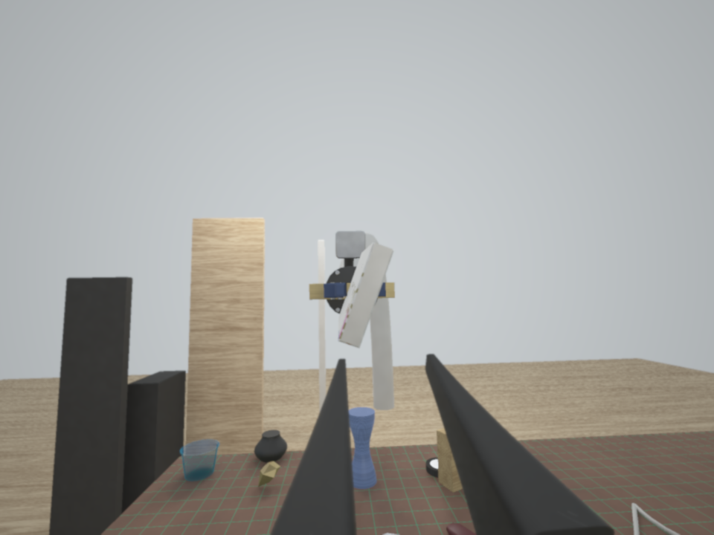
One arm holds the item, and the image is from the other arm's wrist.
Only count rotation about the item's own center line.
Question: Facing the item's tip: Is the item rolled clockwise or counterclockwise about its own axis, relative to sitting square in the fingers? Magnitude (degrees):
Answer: clockwise, 20°
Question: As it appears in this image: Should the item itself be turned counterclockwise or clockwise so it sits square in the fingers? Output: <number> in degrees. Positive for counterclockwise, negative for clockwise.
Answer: 20
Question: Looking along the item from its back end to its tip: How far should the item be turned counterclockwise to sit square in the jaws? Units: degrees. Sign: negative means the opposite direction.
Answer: -20
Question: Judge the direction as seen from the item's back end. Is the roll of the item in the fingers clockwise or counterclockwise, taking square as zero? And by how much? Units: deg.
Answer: counterclockwise, 20°
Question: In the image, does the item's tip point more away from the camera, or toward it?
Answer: toward
